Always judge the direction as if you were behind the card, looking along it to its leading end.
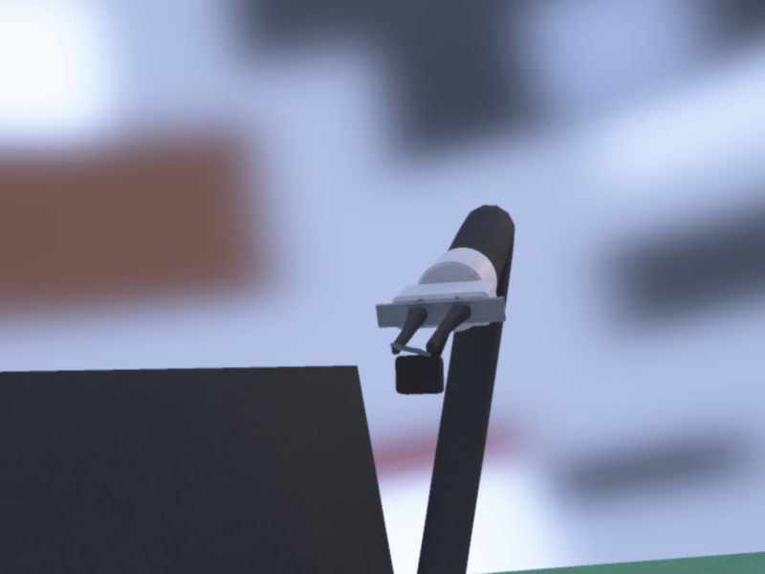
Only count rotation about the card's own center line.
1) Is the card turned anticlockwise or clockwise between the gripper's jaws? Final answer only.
anticlockwise
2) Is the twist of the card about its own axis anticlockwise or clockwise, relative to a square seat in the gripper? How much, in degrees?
anticlockwise, 13°
